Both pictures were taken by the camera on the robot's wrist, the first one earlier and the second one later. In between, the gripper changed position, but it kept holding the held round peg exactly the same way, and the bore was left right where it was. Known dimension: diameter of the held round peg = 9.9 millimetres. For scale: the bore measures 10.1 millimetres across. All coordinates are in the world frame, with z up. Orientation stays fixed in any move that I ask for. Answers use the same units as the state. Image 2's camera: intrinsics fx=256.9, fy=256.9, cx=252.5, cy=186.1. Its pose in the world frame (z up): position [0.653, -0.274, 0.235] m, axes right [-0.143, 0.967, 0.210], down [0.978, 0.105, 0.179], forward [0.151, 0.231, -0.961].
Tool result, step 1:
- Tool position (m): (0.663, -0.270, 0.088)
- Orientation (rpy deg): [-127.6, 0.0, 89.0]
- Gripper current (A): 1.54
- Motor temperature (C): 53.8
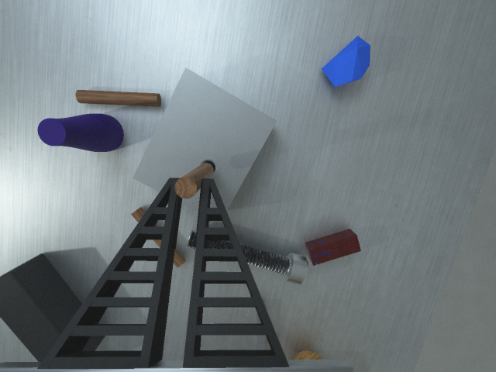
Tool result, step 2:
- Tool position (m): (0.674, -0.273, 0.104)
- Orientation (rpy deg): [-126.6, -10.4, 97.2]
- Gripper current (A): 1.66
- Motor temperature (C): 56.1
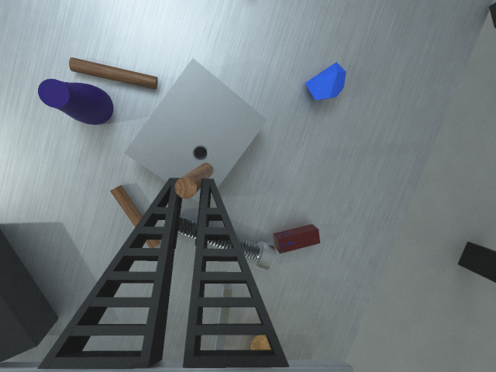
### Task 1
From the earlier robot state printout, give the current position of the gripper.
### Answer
(0.674, -0.273, 0.104)

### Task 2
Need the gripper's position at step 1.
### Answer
(0.663, -0.270, 0.088)

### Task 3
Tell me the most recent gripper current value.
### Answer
1.66 A

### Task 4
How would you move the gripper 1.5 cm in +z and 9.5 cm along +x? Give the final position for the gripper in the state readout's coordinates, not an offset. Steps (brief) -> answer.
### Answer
Now at (0.674, -0.273, 0.104)
Move by (0.095, 0.000, 0.015)
x: 0.674 + 0.095 = 0.769
y: -0.273 + 0.000 = -0.273
z: 0.104 + 0.015 = 0.119
Answer: (0.769, -0.273, 0.119)
